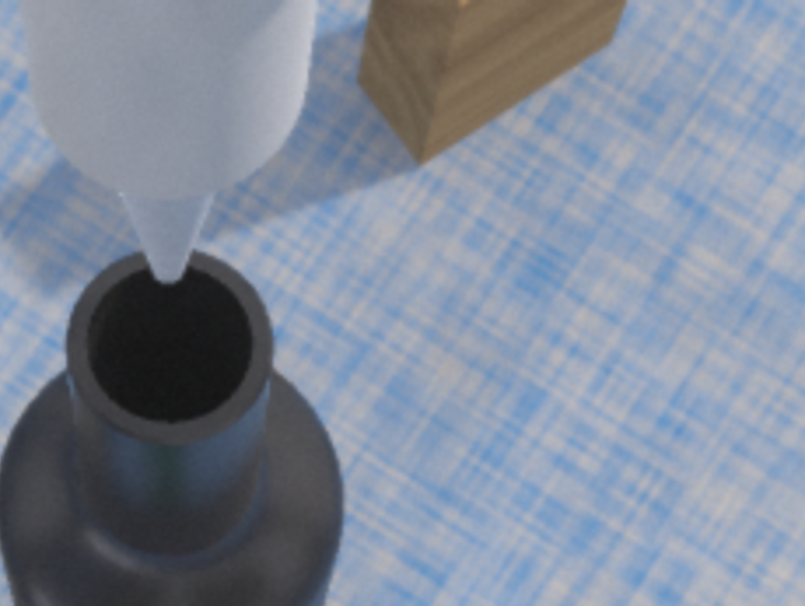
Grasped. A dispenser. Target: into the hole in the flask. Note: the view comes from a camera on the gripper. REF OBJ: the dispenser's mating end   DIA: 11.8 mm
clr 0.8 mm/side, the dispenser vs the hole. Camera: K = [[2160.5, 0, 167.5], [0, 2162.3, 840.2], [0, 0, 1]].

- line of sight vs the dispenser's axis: 24.0°
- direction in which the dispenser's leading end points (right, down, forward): [0.00, 0.16, 0.99]
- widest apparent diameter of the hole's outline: 167 px
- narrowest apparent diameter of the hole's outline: 157 px
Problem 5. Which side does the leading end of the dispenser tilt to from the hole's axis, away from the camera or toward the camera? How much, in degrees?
0.0°
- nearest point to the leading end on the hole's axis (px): (169, 328)
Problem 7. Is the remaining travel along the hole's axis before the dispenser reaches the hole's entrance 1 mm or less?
no
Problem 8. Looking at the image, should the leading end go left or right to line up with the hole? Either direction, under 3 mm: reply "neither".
neither
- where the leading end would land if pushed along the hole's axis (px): (167, 284)
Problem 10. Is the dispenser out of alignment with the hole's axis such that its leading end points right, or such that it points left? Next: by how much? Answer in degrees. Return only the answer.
0.0°
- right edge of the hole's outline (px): (253, 343)
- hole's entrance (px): (169, 343)
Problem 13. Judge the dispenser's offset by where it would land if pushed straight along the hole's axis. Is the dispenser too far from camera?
Yes
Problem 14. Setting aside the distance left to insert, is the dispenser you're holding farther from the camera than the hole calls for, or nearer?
Farther
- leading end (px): (167, 268)
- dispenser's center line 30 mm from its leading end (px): (167, 76)
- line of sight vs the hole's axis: 22.1°
